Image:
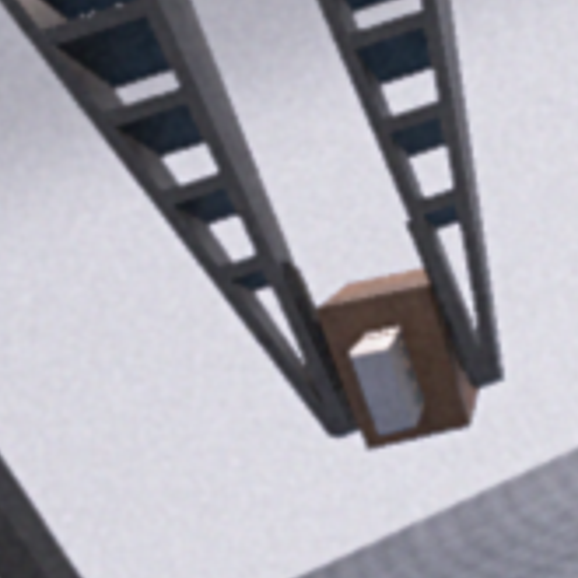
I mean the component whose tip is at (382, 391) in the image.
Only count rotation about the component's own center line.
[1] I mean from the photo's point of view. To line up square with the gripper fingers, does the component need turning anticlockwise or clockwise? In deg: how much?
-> anticlockwise, 6.8°
